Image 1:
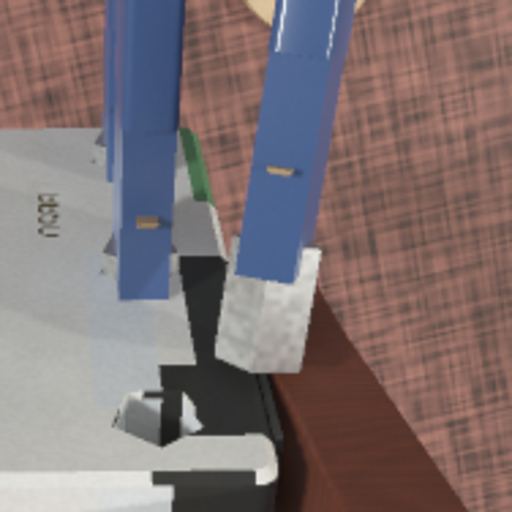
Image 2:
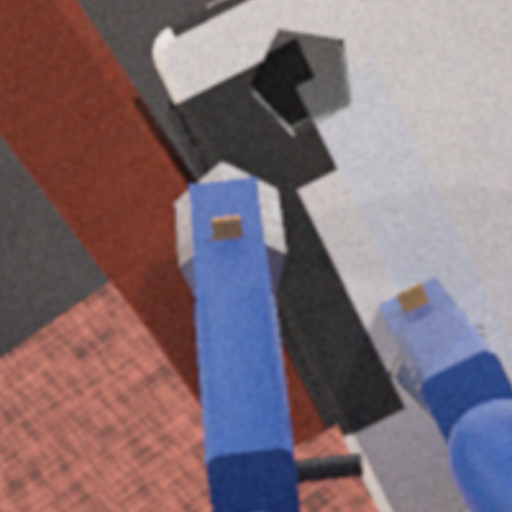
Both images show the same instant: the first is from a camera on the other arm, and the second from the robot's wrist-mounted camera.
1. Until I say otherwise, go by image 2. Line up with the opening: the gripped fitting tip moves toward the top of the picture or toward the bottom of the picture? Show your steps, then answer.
Tip at (227, 208), opening at (303, 79)
Gap along the axis ≈ 1.5 mm
Pushed straight in, it lands at (227, 206)
Its miss has a component of 127.3 px toward the bottom of the picture
Scale that way ≈ 10.25 px/mm
Offset = 127.3 / 10.25 = 12.4 mm
=> up

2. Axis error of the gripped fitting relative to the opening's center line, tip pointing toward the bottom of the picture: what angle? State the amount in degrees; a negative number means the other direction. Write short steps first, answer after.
Tip at (227, 208)
50 mm back along its center line: (254, 482)
If it were straight, that would be at (233, 273)
The difference has a component of 215.7 px toward the bottom of the picture
At about 12.61 px/mm, that's 215.7 / 12.61 = 17.1 mm
Its back end leans asin(17.1 / 50) = 20° that way, so its tip points toward the top of the picture
=> -20

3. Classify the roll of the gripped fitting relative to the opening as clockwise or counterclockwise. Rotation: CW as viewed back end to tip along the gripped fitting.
clockwise

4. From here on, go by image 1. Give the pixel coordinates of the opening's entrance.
(158, 415)

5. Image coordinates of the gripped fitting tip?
(258, 361)

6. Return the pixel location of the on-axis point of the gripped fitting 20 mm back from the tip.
(286, 190)

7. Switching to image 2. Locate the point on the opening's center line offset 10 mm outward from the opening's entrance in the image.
(307, 84)

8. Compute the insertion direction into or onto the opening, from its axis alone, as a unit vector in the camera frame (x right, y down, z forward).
[0.02, -0.18, 0.98]

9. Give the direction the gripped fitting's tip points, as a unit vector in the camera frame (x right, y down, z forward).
[-0.02, -0.51, 0.86]

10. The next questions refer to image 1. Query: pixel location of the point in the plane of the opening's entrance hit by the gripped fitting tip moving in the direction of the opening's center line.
(257, 372)

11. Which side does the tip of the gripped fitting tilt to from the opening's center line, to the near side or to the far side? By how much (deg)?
20 degrees to the near side

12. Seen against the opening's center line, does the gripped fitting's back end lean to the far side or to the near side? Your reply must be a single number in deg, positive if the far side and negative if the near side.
20

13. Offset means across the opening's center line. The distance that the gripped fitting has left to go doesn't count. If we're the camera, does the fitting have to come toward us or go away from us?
toward us

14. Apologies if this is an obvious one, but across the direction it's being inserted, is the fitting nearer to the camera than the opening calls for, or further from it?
further

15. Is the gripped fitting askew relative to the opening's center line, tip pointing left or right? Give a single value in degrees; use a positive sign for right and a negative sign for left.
-4

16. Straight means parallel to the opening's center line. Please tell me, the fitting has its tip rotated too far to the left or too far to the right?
Too far to the left.
